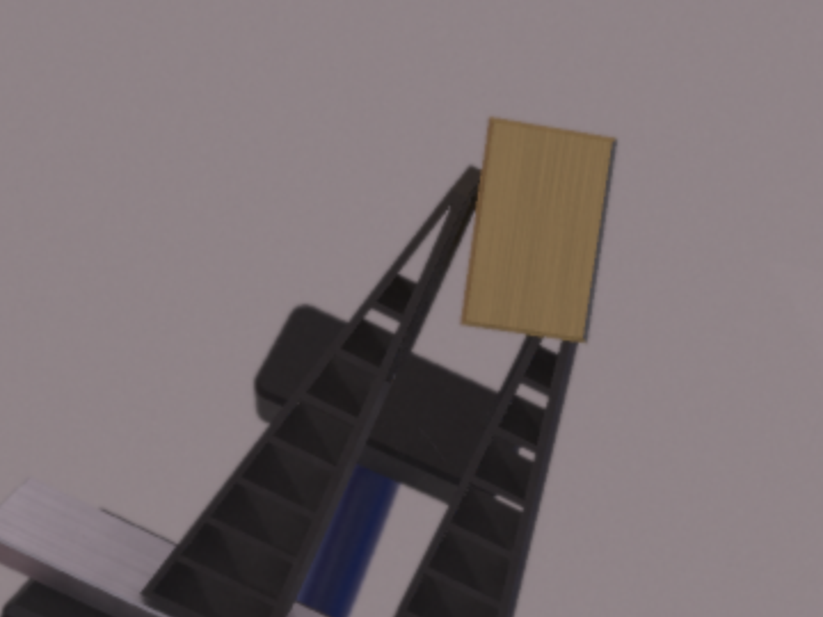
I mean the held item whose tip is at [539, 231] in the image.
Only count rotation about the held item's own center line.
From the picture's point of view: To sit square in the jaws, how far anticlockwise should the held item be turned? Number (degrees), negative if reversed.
-18

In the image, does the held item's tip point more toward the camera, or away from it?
Toward
